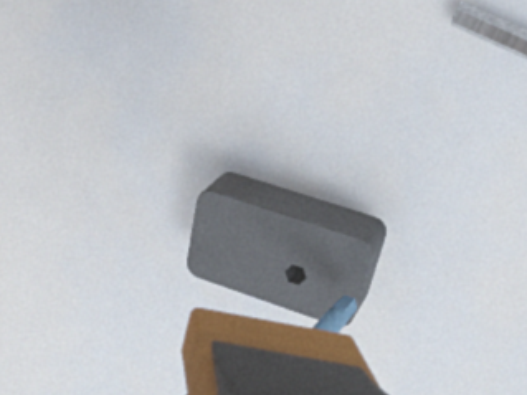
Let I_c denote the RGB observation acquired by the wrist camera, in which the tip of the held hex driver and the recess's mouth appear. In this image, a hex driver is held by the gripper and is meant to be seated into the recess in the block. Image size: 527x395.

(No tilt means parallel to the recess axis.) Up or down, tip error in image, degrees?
Down 11°
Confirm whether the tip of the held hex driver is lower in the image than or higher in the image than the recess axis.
Lower
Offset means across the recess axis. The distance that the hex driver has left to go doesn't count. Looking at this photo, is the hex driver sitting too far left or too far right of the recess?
It's sitting too far right.
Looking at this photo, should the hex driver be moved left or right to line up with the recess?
It should be moved left.
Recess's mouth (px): (295, 274)
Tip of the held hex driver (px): (347, 305)
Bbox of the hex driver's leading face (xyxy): [337, 294, 357, 314]
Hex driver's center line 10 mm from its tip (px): (336, 317)
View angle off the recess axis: 30°
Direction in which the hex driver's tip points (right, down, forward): [0.40, -0.34, 0.85]
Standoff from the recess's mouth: 6.9 mm
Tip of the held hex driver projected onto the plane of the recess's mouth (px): (355, 291)
